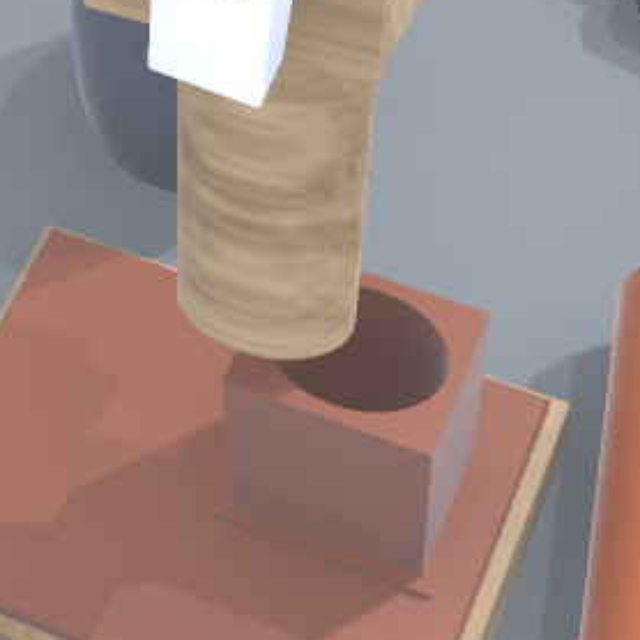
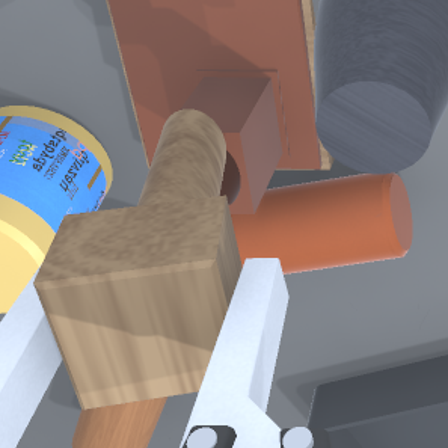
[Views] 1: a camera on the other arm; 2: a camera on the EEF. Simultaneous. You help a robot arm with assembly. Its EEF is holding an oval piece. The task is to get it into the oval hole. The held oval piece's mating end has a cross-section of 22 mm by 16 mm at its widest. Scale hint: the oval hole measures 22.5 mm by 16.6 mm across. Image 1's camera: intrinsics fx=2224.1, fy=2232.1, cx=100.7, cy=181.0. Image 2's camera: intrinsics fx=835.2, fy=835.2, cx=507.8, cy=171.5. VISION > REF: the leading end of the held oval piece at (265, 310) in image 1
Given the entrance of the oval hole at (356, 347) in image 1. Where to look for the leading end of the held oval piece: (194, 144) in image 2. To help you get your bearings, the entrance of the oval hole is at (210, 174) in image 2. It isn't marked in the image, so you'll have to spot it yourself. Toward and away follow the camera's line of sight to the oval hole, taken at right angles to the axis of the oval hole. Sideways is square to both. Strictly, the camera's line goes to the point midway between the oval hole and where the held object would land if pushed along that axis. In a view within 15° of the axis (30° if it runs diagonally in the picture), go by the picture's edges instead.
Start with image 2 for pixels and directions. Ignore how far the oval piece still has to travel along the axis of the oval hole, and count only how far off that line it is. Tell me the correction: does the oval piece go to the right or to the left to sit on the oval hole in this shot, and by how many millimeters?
To the right, 7.4 millimeters

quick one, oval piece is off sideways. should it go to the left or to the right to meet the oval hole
to the right

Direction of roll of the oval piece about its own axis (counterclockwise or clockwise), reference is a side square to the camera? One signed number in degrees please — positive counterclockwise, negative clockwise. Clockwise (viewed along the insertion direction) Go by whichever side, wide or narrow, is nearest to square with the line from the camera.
23

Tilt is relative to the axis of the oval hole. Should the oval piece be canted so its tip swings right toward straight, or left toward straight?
Right

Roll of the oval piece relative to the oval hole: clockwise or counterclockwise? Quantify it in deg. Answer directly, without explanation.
2° counterclockwise

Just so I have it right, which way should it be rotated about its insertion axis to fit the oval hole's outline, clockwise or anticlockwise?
Clockwise

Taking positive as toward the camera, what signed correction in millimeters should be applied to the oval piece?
-8.6 mm

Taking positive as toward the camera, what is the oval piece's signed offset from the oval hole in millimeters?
+8.6 mm

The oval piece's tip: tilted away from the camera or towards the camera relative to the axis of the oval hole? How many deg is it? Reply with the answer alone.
8° away

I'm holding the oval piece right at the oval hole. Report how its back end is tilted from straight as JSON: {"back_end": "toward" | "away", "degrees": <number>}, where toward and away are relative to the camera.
{"back_end": "toward", "degrees": 8}
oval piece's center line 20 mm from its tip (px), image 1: (270, 193)
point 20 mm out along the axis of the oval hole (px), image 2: (186, 215)
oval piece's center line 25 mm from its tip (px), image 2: (182, 193)
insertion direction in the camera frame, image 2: [0.00, -0.52, 0.85]
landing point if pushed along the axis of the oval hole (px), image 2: (198, 138)
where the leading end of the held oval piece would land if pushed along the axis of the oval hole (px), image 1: (265, 324)
